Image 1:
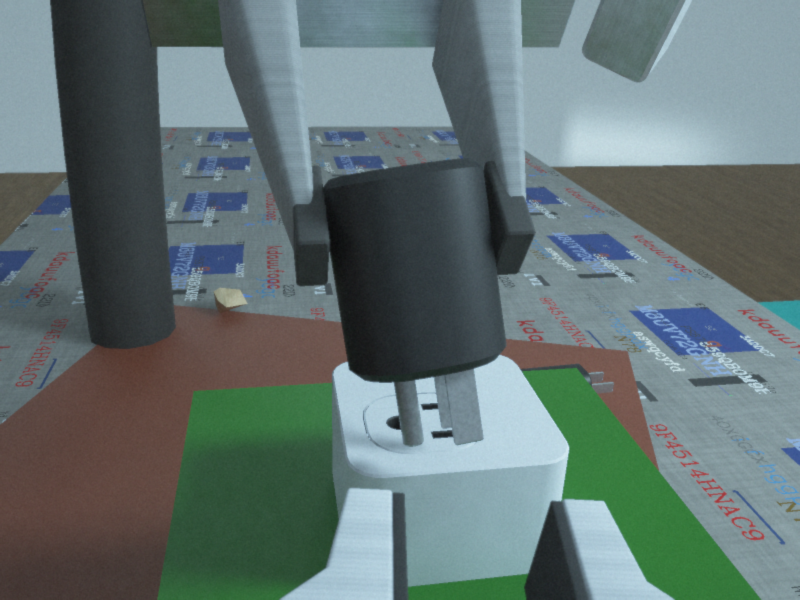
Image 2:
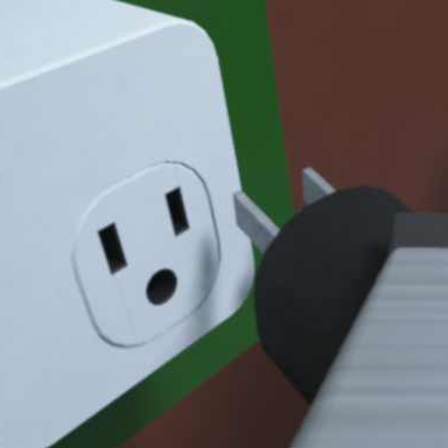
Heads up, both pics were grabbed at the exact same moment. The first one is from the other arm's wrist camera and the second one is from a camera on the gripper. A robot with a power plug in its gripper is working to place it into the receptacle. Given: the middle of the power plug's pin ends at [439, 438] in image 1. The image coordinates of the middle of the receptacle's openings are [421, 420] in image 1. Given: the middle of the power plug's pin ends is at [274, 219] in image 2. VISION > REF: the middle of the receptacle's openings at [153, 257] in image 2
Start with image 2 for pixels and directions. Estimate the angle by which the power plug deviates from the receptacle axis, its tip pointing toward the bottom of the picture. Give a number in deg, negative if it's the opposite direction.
-18
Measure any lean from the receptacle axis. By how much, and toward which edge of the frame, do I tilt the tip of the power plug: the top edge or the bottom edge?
18° toward the bottom edge
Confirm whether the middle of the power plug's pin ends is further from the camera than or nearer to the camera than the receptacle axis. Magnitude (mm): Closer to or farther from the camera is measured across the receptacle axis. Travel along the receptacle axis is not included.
13.8 mm further
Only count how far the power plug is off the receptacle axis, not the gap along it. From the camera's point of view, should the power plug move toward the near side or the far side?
Toward the near side.
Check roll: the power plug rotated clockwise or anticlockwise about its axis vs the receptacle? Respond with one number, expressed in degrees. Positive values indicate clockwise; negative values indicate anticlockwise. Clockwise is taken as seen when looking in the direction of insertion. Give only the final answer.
-1
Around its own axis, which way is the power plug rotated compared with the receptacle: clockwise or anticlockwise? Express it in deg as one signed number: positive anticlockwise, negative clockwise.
1
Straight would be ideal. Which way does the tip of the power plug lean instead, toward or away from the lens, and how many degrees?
Away from the lens, 8°
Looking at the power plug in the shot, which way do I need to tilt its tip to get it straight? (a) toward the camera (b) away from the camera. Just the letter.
a
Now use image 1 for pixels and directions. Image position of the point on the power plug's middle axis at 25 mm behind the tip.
[423, 329]
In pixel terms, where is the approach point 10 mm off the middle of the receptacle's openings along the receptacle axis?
[423, 386]
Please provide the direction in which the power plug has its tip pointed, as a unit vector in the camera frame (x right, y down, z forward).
[0.15, 0.98, 0.12]
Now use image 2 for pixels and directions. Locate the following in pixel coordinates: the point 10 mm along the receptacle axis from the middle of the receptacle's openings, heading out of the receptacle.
[199, 277]
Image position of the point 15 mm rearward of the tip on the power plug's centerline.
[322, 267]
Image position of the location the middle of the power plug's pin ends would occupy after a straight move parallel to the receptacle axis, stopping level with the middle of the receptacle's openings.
[240, 205]
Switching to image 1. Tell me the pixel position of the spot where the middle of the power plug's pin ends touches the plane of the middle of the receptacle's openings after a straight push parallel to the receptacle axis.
[437, 467]
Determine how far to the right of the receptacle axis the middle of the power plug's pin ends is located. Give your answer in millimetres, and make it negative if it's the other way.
4.4
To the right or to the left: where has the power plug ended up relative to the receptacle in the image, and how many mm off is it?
To the right, 4.4 mm
